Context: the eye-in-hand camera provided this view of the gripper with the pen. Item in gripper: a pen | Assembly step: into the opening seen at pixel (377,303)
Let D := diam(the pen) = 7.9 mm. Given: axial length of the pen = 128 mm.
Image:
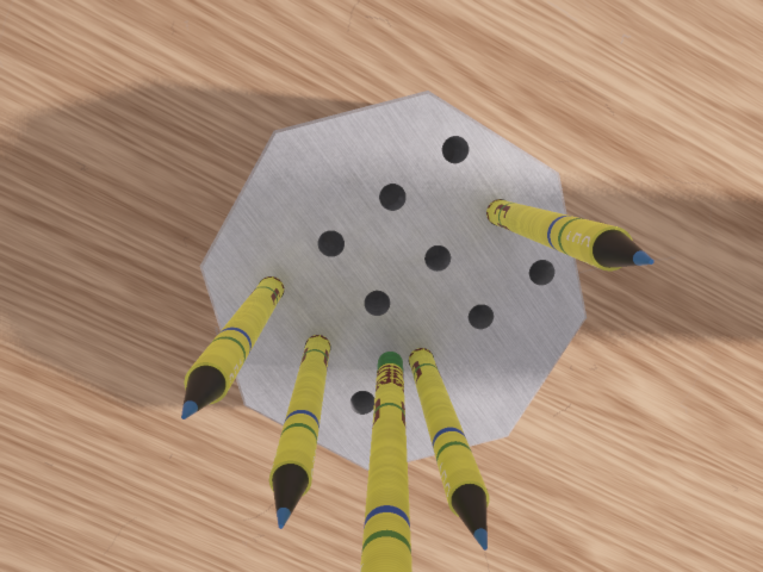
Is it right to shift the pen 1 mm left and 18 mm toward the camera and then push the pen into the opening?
Not yet. Swing the pen's rear end 3.5° right, pivoting on its leading end. Then make that move, and push it straight in.
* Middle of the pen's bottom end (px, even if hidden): [390, 362]
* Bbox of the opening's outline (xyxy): [364, 290, 390, 315]
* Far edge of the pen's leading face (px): [391, 371]
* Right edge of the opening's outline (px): [390, 301]
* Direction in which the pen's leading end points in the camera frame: [0.02, -0.19, 0.98]
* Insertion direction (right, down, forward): [-0.04, -0.19, 0.98]
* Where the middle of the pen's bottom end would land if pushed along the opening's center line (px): [389, 355]
